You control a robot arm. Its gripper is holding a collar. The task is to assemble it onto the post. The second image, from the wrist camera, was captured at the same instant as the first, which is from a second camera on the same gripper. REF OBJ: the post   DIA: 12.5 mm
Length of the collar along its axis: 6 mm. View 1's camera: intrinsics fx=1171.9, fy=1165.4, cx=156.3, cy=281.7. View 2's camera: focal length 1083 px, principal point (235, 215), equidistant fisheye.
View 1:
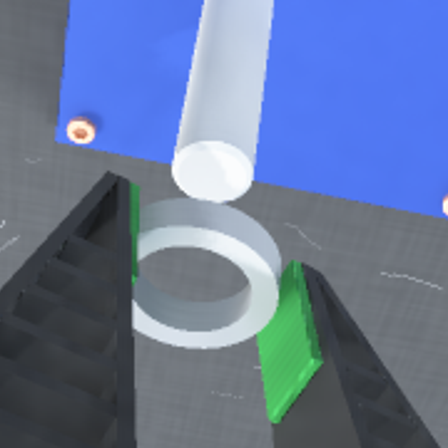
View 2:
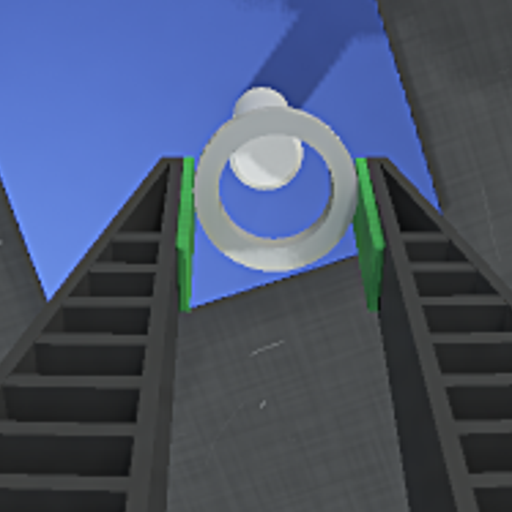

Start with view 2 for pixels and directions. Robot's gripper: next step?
It's lined up and straight, so push it straight on.
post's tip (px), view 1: (211, 176)
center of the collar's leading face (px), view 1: (195, 260)
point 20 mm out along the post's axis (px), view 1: (197, 268)
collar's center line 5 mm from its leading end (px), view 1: (191, 286)
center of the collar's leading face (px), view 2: (274, 184)
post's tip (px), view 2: (265, 154)
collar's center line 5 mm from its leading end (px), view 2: (275, 190)
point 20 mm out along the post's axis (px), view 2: (267, 175)
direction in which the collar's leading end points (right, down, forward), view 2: [0.00, -0.21, 0.98]
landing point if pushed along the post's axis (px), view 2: (271, 163)
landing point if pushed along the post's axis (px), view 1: (210, 167)
